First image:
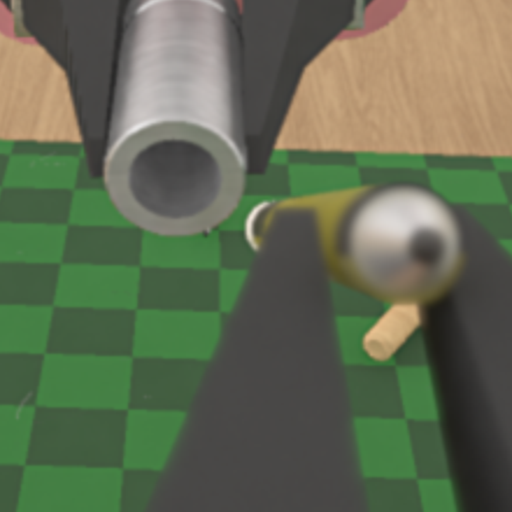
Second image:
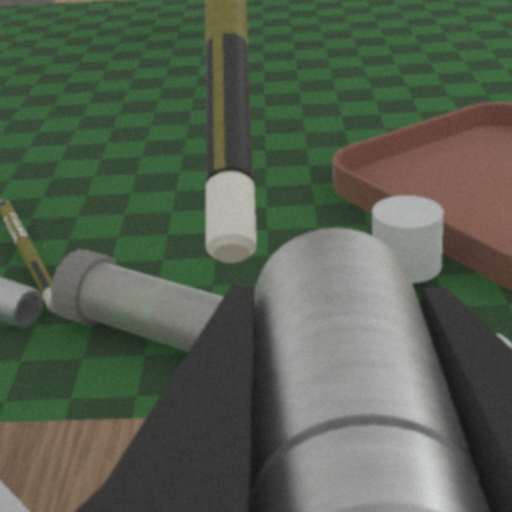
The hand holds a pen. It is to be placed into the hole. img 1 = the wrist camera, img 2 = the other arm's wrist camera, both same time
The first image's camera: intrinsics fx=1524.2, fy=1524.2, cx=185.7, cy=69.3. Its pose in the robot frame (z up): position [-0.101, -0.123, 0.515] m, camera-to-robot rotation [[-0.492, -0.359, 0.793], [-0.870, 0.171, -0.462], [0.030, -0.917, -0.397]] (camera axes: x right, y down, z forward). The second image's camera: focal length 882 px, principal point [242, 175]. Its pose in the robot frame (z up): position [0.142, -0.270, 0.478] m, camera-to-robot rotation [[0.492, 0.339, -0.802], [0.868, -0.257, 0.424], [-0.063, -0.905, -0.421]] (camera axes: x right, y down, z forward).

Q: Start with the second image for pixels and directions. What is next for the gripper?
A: Swing the pen's tail end 33.9° to the far side, pivoting on its leading end. Shift the pen 13 mm right. Then slide it straight in.
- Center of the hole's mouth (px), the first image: [175, 179]
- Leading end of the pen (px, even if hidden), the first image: [272, 228]
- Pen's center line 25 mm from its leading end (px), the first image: [286, 230]
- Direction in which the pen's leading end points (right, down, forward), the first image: [-0.01, 0.10, 1.00]
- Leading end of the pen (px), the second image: [231, 253]
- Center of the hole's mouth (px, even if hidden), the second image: [333, 299]
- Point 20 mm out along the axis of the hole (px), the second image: [323, 234]
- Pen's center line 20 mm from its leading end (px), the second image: [228, 141]
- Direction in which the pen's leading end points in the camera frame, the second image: [0.03, 0.81, -0.59]
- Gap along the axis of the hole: 13 mm
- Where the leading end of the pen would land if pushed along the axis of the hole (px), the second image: [227, 296]
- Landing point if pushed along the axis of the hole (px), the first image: [270, 176]
